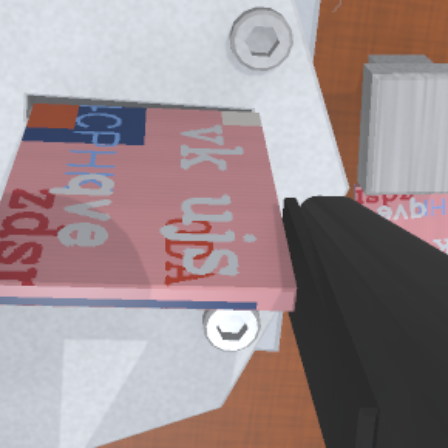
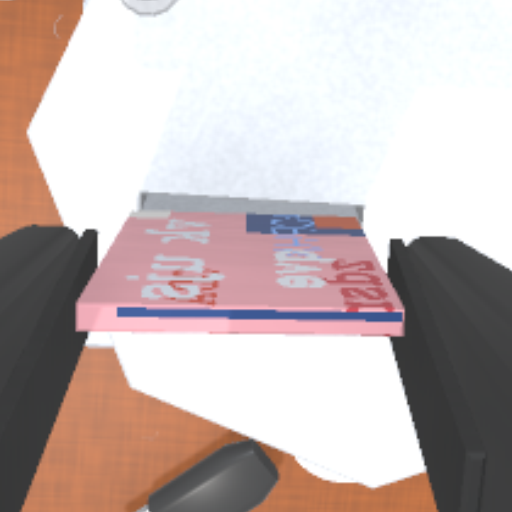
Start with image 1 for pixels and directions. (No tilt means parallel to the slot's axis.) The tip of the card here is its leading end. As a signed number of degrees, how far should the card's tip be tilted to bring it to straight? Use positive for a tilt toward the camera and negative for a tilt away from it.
-7°
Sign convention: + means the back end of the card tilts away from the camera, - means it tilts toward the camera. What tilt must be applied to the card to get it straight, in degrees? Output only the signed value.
-7
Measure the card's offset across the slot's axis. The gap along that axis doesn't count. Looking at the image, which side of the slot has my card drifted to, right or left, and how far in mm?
Right, 0.8 mm
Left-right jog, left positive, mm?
0.8 mm
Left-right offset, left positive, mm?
-0.8 mm
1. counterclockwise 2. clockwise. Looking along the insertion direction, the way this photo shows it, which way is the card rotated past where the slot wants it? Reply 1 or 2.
1
